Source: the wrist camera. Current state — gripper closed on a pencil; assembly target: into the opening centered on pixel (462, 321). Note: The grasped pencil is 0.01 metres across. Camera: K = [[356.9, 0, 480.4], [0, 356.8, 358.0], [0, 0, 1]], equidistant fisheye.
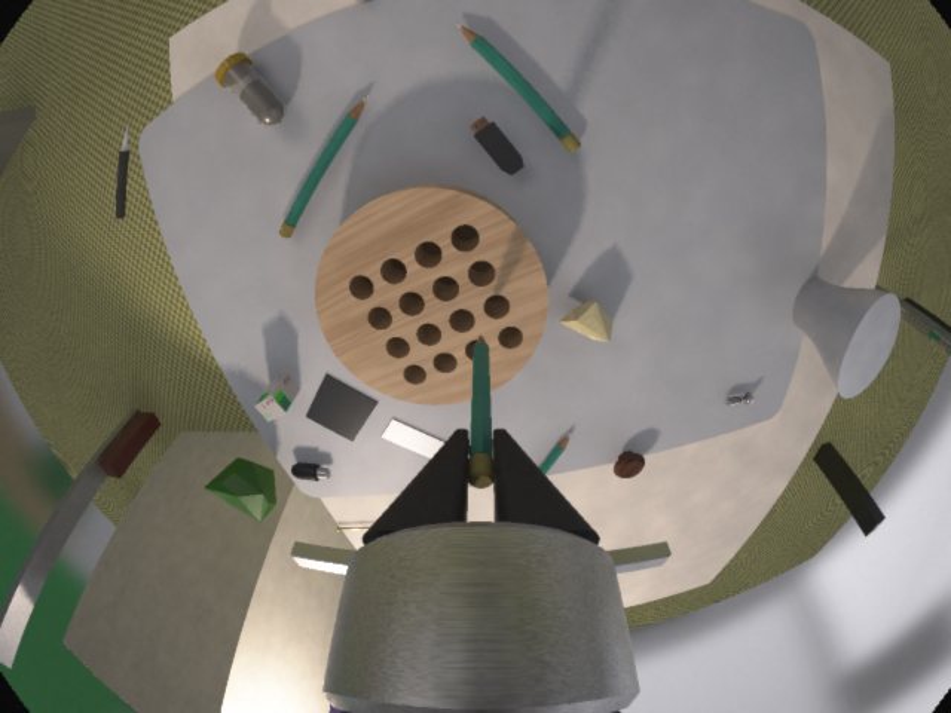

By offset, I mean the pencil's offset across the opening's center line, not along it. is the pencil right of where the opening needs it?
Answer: yes
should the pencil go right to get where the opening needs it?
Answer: no
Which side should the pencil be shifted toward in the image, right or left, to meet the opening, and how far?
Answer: Left, 11.8 mm
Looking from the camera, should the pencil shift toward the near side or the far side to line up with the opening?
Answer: Near side
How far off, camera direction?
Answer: 6.1 mm too far from the camera.
